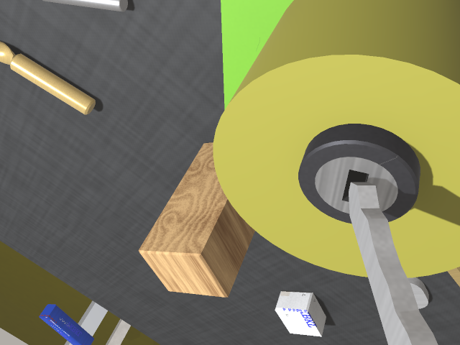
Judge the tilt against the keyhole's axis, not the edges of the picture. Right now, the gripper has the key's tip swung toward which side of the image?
Left
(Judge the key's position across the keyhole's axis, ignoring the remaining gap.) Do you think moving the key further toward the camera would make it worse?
Yes
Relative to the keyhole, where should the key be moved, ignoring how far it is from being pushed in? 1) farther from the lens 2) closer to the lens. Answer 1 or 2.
1
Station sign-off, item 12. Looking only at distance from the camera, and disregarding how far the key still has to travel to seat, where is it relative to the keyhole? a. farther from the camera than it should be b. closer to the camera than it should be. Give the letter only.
b
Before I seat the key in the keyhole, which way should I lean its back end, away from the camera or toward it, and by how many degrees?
Away from the camera, by 6 degrees.
